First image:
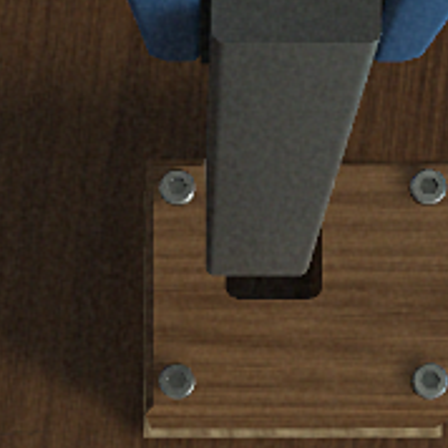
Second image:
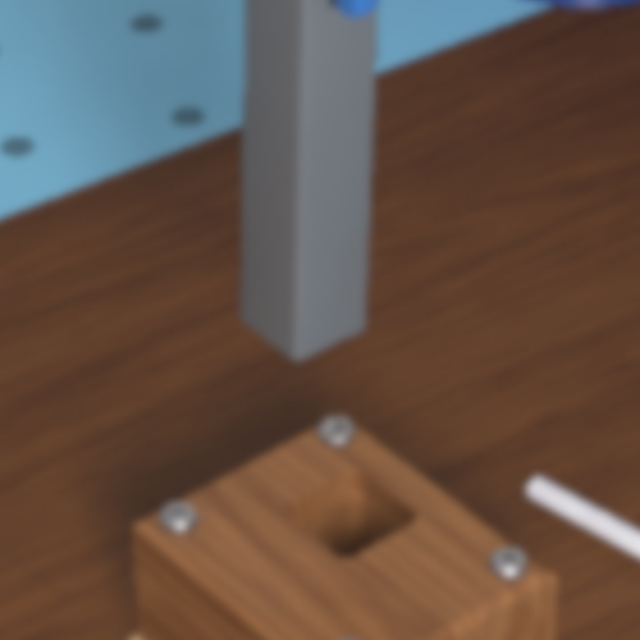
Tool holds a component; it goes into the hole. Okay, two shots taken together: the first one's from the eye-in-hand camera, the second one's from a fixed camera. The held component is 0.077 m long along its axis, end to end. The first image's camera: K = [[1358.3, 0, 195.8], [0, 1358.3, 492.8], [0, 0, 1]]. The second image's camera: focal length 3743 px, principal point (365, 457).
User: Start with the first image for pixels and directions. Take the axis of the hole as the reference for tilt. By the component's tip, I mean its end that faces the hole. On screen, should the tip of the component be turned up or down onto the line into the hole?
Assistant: up
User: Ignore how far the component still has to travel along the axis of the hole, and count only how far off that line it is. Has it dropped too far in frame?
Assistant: Yes
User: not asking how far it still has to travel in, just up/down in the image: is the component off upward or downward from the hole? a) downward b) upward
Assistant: a
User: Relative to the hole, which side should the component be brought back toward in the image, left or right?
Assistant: Right
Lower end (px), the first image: (256, 225)
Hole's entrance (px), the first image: (273, 251)
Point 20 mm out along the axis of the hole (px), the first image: (280, 222)
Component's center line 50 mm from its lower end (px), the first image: (277, 85)
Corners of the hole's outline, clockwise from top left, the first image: (225, 203), (322, 203), (322, 299), (225, 299)
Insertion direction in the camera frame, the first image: [0.00, 0.05, 1.00]
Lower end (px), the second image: (302, 322)
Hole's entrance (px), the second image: (350, 513)
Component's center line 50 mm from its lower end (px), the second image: (310, 49)
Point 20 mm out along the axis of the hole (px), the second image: (349, 419)
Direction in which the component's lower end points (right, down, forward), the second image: [-0.03, 0.78, 0.62]
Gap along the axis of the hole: 39.6 mm
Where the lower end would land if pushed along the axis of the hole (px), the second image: (307, 513)
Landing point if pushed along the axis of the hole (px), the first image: (246, 281)
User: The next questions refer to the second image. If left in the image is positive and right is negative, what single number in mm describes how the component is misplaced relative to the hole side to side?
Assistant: +7.0 mm
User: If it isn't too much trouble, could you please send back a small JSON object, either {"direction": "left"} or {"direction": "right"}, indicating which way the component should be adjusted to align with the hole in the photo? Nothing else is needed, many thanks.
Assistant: {"direction": "right"}
